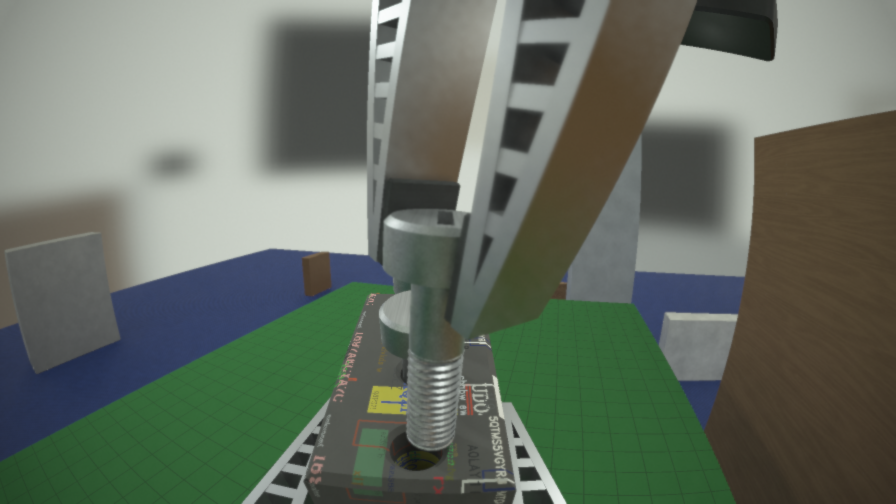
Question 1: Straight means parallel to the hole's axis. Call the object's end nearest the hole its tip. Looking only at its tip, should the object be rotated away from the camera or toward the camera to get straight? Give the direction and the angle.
Away from the camera, 7°
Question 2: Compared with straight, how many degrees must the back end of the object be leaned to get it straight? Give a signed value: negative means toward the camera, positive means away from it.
-7°
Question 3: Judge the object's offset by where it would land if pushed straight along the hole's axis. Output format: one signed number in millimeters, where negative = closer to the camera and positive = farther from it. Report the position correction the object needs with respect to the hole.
-1.5
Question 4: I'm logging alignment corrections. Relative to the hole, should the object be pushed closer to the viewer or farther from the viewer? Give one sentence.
It should be pushed closer to the viewer.
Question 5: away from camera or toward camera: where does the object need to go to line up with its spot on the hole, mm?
toward camera, 1.5 mm
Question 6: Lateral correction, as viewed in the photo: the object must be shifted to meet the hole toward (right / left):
Left
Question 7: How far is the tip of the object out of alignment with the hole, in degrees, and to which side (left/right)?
4 degrees, left
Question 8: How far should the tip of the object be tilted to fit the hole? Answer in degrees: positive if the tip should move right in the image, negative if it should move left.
+4°
